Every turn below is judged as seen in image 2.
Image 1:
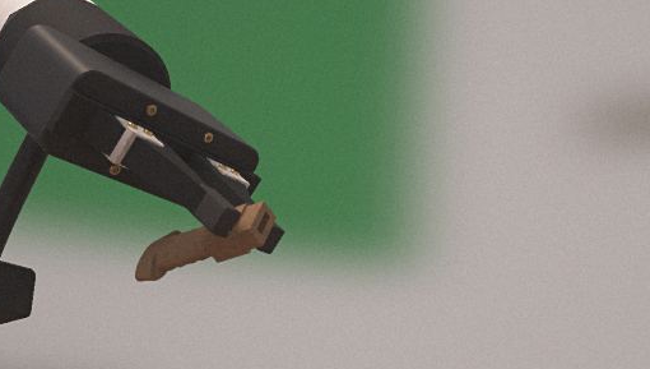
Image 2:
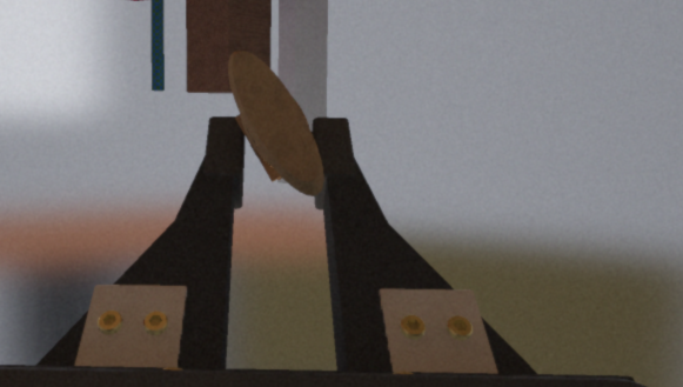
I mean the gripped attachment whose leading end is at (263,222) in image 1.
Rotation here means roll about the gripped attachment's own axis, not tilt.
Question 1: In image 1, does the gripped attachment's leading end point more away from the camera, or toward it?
toward
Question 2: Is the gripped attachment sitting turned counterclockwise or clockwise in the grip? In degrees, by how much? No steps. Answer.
30° counterclockwise
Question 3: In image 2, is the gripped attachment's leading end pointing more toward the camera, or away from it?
away
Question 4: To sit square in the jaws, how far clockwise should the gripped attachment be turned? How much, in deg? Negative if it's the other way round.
+30
